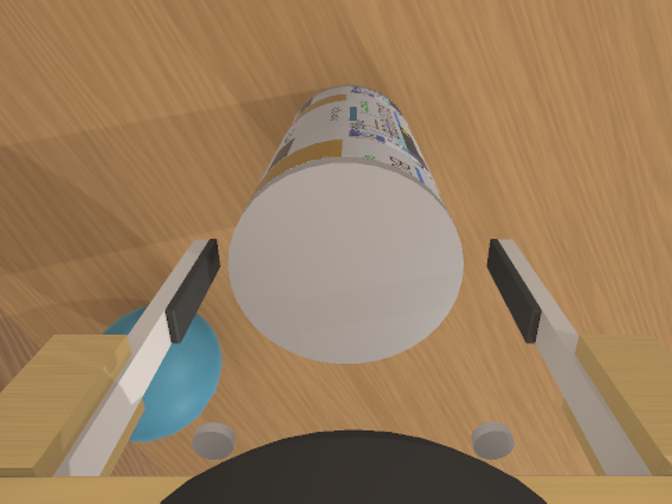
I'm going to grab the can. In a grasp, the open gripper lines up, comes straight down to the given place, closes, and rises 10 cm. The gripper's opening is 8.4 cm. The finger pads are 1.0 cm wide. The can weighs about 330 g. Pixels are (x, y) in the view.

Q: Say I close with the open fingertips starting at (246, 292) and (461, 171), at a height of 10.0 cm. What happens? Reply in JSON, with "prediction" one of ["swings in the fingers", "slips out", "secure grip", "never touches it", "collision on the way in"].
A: {"prediction": "secure grip"}
